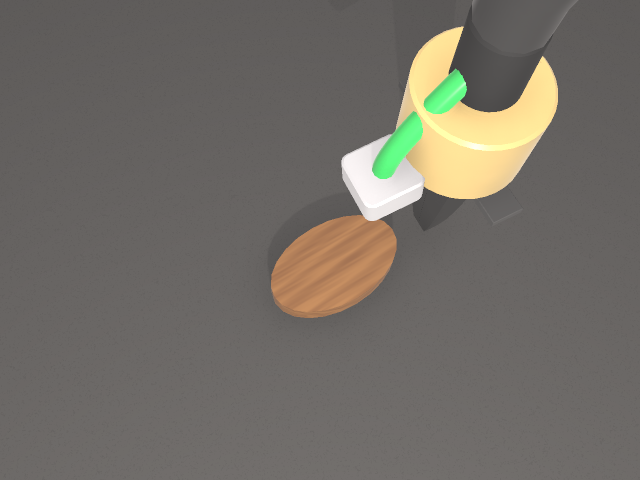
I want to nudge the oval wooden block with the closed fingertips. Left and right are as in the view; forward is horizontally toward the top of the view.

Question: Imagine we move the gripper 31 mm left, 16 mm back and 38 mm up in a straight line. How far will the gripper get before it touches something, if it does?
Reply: All the way
